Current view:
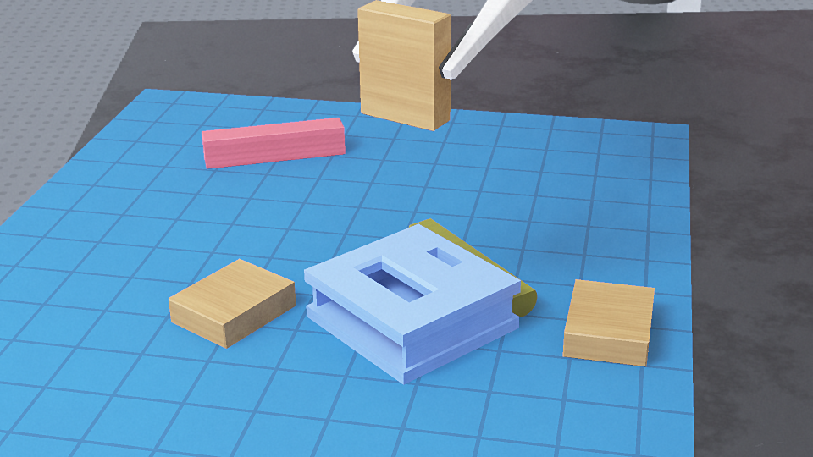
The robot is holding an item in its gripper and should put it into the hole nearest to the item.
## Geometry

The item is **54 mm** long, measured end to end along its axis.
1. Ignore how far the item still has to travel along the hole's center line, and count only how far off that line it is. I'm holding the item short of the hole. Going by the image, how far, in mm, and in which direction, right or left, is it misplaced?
6 mm, right
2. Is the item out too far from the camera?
Yes
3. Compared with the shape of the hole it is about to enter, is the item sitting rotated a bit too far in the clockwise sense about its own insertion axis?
No
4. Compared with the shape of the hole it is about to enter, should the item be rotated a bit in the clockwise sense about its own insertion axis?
Yes
